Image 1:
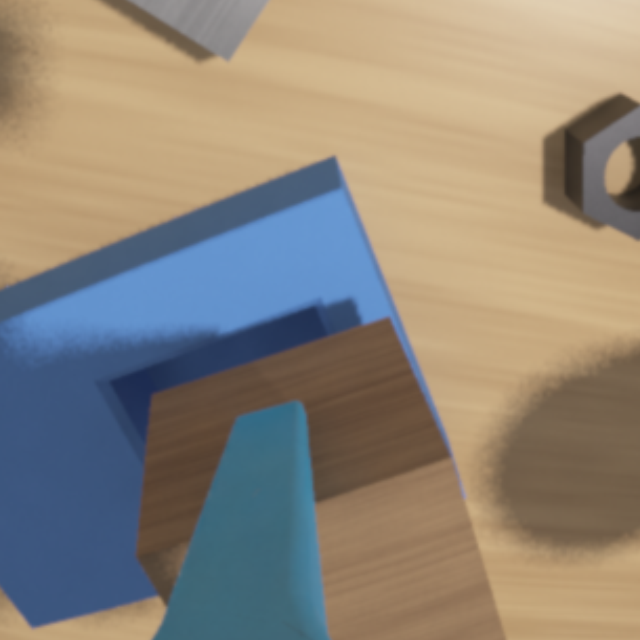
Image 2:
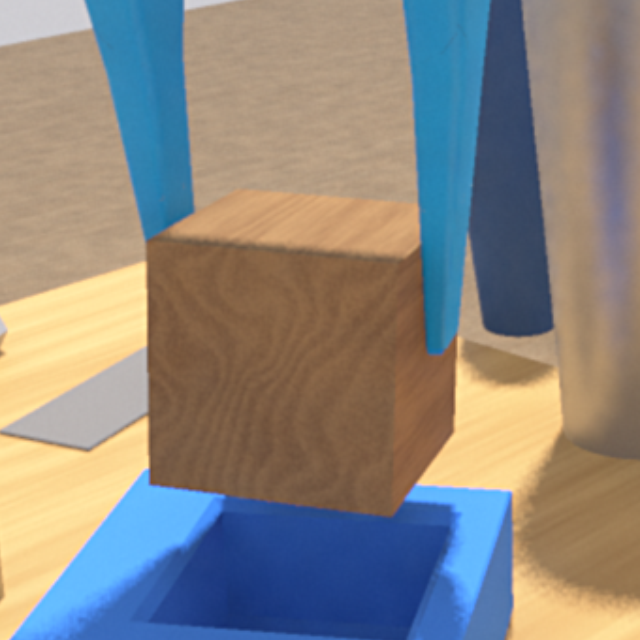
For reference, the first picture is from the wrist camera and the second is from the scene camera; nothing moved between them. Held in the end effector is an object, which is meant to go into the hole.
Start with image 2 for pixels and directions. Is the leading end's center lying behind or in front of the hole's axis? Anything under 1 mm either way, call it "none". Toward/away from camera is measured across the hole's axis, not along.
Behind

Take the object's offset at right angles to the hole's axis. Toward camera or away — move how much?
12.6 mm toward the camera.

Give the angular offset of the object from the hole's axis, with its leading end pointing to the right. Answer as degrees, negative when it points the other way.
-3

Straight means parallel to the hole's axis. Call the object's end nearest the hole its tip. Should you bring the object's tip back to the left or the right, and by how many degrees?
The right, 3°

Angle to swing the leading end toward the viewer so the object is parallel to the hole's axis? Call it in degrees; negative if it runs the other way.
-3

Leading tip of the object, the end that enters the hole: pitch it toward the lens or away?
Away

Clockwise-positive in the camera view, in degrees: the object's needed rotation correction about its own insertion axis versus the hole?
-4°

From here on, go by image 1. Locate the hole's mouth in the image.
(253, 439)

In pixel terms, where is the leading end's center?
(308, 453)

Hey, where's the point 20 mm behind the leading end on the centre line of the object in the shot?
(321, 519)

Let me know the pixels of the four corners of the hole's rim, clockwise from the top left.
(106, 385), (314, 309), (394, 487), (203, 549)

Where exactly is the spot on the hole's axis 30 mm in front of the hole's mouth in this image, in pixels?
(248, 530)

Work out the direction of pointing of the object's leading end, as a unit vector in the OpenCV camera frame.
[-0.15, -0.34, 0.93]

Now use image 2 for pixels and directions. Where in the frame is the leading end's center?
(308, 458)

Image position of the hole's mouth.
(304, 564)

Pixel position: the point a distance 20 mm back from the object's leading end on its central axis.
(309, 354)

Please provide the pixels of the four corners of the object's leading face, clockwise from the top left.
(148, 486), (237, 407), (454, 433), (391, 517)

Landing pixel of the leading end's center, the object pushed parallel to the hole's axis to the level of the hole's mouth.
(312, 532)

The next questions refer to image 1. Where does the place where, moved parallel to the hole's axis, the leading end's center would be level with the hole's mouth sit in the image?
(307, 413)

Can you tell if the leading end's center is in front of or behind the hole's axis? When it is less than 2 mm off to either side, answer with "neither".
In front
